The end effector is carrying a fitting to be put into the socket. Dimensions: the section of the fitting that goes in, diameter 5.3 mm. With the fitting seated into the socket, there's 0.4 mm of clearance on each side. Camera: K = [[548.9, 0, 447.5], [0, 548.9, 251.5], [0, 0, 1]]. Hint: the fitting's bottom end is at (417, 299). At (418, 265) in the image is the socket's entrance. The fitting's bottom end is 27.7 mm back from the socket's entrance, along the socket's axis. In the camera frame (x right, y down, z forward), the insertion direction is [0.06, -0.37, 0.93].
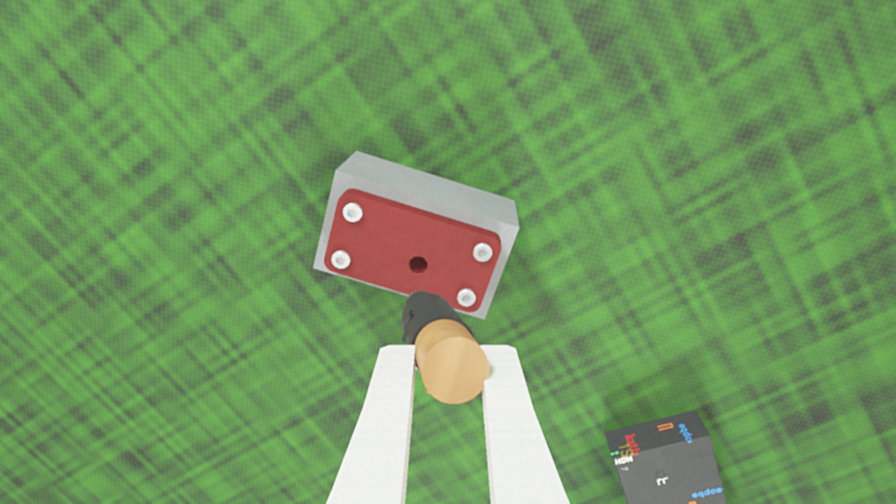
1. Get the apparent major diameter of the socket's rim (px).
19 px
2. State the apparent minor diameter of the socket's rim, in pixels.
17 px
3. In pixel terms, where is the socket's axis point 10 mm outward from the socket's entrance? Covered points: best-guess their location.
(414, 278)
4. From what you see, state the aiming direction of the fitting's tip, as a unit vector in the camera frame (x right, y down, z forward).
[-0.15, -0.10, 0.98]
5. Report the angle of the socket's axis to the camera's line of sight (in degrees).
24°
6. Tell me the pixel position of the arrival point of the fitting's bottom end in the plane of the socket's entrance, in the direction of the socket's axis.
(426, 260)
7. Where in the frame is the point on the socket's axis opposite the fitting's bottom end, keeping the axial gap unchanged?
(406, 304)
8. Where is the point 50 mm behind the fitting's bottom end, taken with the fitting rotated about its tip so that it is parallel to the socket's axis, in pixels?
(387, 419)
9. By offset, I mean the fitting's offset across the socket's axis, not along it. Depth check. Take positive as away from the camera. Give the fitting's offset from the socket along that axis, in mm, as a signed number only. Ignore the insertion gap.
-2.4
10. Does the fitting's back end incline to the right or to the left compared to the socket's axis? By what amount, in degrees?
right, 8°
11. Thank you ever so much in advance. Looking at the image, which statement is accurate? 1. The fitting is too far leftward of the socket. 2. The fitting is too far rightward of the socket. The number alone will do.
2
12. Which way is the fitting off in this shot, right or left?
It's off to the right.
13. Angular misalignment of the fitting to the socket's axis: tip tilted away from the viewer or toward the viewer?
away
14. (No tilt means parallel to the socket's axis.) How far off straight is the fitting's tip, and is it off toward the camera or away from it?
19°, away from the camera
